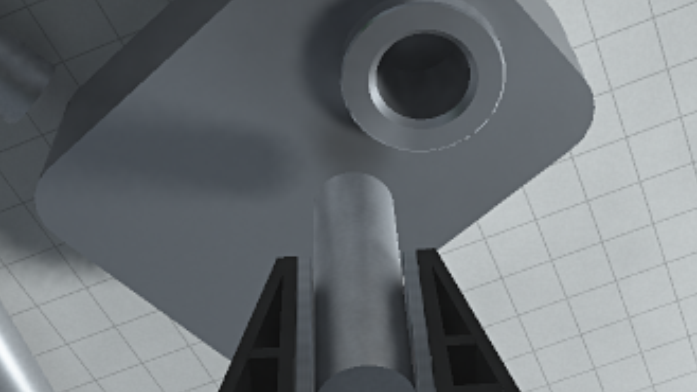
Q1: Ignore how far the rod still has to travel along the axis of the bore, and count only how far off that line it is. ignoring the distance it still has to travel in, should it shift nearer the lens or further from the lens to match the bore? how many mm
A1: nearer the lens, 18.4 mm
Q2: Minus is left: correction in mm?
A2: 13.7 mm
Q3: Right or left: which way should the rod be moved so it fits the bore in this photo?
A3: right
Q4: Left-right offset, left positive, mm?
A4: 13.7 mm
